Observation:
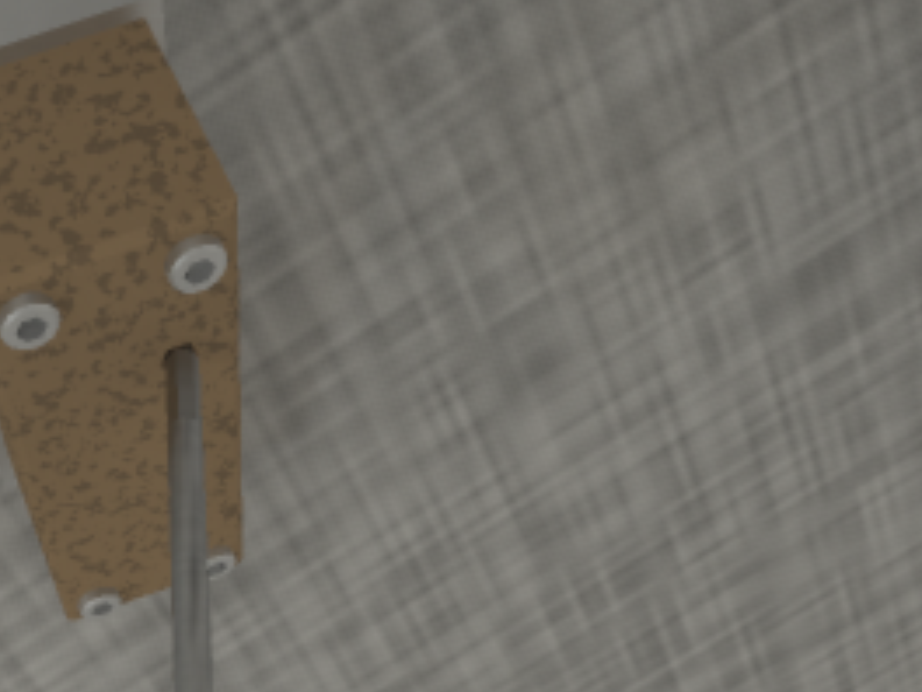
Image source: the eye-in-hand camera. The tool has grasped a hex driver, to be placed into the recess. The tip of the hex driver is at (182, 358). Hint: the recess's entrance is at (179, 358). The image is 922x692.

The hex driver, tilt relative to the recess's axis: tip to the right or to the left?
right
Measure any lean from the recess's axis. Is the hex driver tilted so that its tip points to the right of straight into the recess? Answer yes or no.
yes
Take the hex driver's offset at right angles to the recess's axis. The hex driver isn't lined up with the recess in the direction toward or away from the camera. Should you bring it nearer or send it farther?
Farther
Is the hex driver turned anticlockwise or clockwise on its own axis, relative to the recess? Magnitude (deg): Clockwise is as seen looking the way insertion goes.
Can't tell exactly from this view: somewhere between 41.0 deg clockwise and 1.0 deg clockwise. A closer look or another angle would help.
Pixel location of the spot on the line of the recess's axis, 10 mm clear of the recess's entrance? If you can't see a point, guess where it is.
(208, 423)
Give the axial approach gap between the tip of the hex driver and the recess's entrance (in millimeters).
1.6
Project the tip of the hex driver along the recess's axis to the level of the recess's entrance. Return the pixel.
(177, 348)
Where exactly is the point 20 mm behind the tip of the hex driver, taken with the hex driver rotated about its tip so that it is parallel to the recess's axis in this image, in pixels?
(244, 493)
